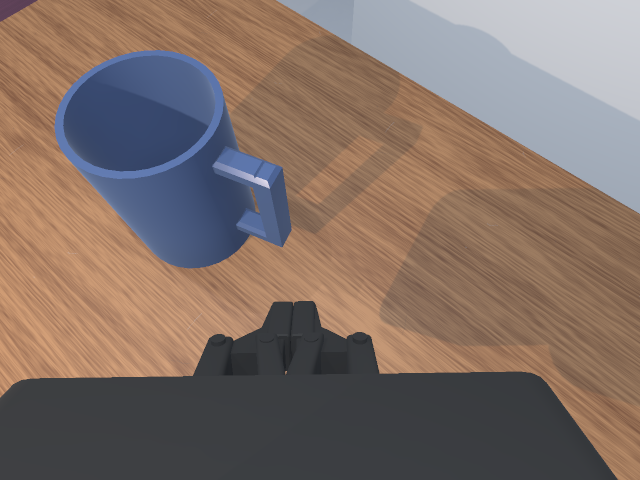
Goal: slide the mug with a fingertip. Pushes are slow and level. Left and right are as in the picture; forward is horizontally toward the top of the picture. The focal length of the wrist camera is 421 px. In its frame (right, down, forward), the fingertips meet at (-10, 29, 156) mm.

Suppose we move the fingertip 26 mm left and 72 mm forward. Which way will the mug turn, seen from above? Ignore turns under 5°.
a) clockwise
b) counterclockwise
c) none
b

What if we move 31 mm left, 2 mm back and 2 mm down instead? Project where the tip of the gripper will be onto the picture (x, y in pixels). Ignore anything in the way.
(211, 324)

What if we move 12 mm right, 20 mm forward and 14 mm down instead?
(325, 279)

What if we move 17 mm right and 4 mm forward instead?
(340, 307)

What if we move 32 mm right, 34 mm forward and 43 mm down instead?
(365, 274)

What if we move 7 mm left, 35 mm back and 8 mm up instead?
(267, 419)

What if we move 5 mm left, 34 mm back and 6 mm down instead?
(278, 417)

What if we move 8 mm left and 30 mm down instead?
(280, 336)
